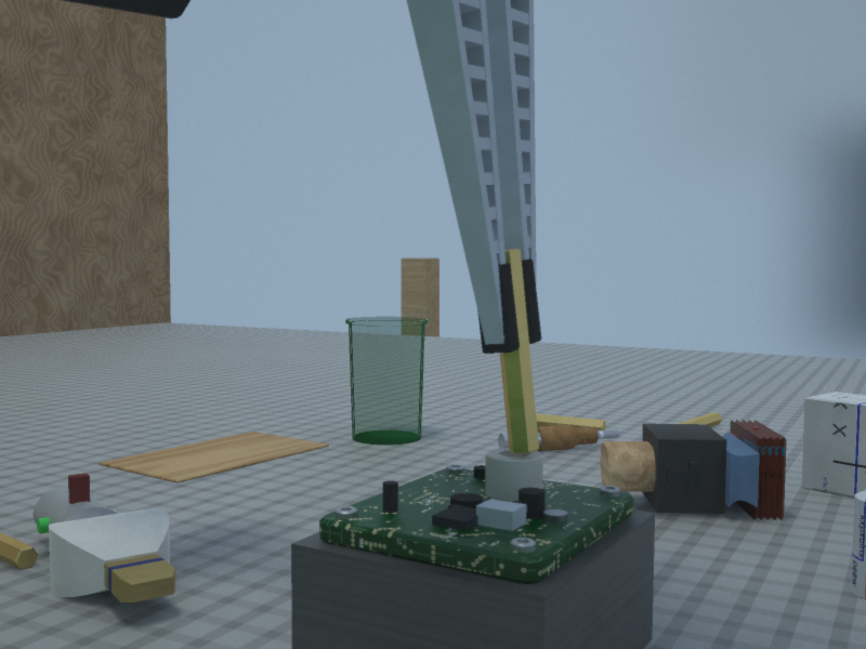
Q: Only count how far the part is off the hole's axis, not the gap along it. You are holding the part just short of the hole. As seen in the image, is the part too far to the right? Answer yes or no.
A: Yes

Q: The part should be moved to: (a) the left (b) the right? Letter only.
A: a

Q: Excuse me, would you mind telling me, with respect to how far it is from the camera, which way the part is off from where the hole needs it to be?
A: Too near the camera

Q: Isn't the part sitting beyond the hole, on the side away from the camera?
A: No

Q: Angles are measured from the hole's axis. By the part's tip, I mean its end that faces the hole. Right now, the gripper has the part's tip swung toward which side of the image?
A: Right

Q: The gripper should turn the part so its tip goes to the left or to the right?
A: So the tip goes to the left.

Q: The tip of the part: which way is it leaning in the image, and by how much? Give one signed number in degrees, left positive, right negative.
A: -6°
